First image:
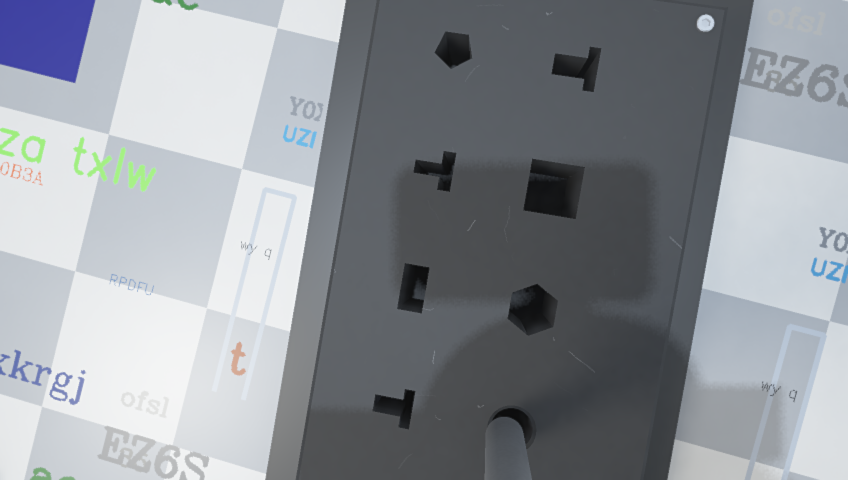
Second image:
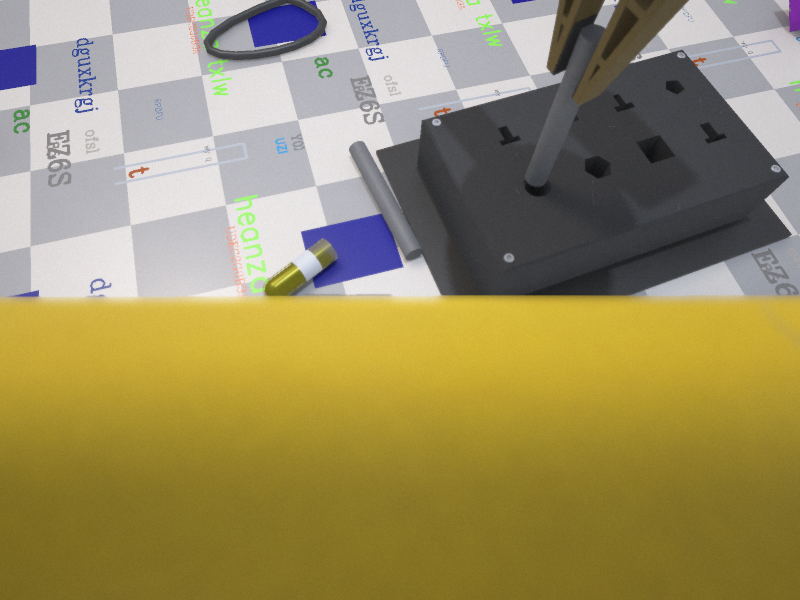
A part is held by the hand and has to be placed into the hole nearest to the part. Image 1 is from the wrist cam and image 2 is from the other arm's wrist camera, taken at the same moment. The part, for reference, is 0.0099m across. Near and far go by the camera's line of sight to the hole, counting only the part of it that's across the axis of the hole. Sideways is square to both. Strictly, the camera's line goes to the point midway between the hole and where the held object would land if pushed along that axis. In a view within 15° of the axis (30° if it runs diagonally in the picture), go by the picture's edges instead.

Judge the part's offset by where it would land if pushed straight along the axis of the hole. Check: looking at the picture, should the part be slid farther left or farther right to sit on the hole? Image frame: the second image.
Farther right

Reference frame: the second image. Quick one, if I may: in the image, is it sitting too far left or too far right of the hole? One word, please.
left

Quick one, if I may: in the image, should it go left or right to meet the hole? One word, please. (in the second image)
right

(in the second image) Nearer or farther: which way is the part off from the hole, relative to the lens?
Farther
